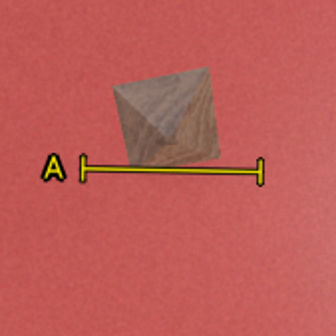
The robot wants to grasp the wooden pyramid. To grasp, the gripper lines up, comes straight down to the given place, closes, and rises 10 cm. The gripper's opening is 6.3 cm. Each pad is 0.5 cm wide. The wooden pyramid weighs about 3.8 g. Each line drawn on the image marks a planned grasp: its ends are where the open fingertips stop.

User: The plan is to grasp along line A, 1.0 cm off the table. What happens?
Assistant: The fingers miss it, and close on air.
